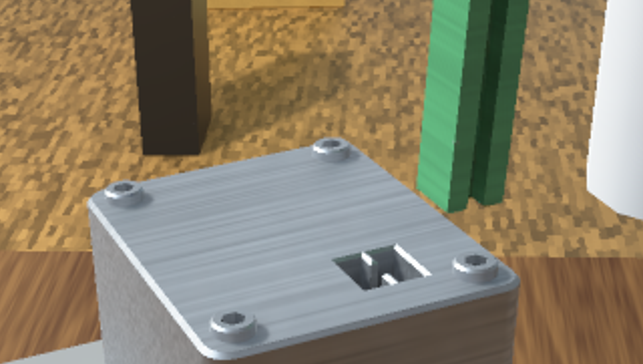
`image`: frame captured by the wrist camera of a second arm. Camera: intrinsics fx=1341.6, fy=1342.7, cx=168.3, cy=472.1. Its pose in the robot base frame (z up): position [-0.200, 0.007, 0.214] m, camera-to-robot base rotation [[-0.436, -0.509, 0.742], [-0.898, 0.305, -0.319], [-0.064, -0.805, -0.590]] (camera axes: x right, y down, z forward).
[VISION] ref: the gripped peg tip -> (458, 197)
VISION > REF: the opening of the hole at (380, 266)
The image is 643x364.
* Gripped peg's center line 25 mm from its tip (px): (480, 5)
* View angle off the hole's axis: 62 degrees
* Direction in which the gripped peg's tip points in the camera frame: [0.02, 0.81, 0.59]
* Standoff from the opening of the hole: 11.6 mm
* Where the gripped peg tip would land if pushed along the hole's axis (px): (453, 276)
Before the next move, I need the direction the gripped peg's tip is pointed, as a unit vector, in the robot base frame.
[0.02, 0.04, -1.00]
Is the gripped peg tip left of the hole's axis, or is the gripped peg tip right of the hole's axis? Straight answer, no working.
Right
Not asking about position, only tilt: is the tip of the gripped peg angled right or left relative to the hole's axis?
Left
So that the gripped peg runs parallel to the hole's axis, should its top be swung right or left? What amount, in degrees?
Left, 2 degrees
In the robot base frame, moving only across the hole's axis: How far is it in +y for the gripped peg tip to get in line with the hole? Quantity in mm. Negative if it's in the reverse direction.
6.8
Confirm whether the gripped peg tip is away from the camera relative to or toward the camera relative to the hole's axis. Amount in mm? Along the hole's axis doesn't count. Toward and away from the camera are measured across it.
Toward, 2.2 mm
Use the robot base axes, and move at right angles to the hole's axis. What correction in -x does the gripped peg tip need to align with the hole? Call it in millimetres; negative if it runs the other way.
-7.6
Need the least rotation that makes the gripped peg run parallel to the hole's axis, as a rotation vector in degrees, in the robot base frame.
[-2, 1, 0]
